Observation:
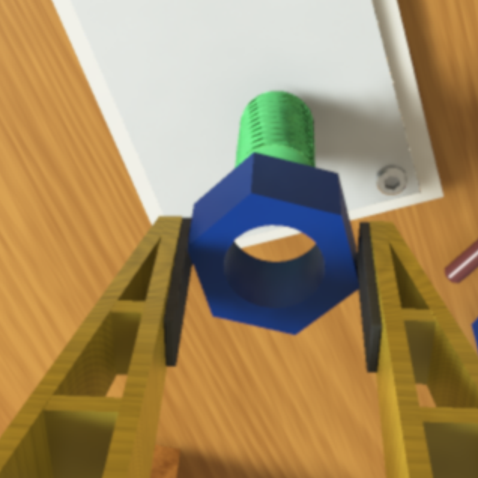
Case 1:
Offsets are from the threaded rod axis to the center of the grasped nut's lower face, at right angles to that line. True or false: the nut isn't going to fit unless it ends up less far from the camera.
False
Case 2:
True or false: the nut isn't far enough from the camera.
True
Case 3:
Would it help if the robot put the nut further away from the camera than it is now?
Yes
